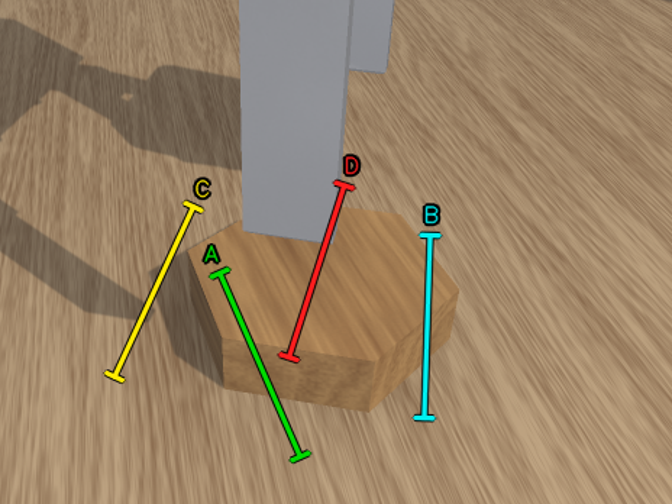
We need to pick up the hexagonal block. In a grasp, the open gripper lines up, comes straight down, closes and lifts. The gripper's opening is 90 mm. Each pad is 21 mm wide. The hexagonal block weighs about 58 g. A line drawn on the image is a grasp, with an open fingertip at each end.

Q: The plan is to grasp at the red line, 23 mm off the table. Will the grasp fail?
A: Yes.
